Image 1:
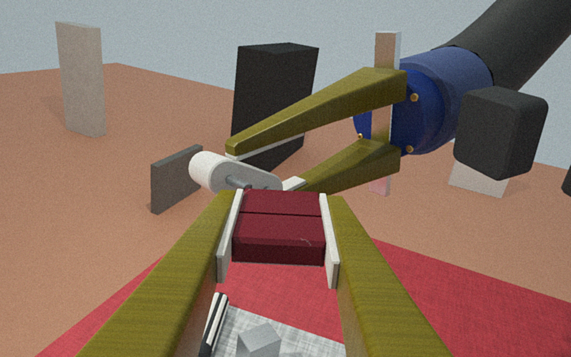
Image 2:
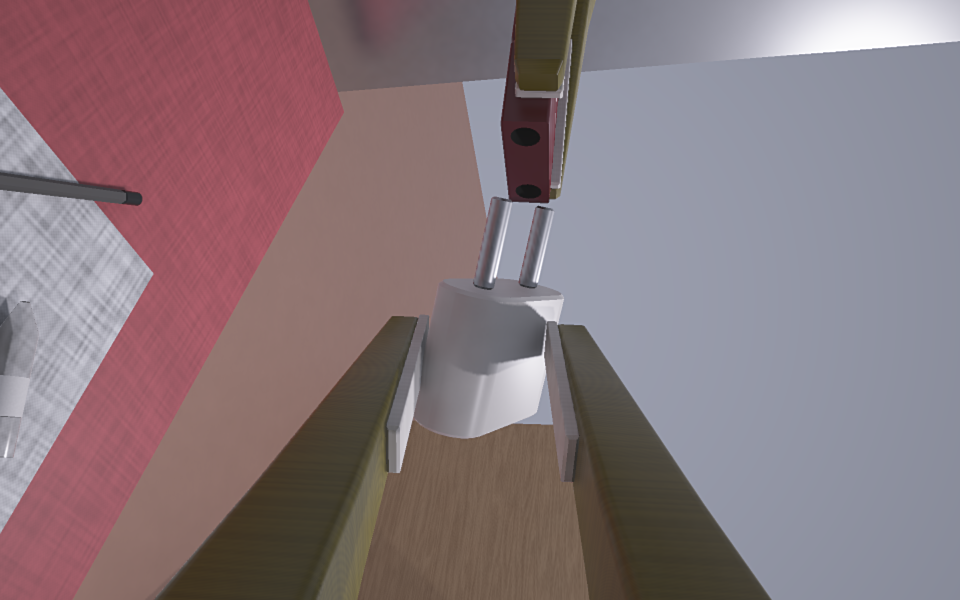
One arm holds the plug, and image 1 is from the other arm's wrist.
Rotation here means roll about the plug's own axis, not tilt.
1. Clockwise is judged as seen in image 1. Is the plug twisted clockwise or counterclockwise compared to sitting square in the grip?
Clockwise
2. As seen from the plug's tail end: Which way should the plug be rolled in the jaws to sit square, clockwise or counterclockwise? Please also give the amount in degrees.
Clockwise, 32°
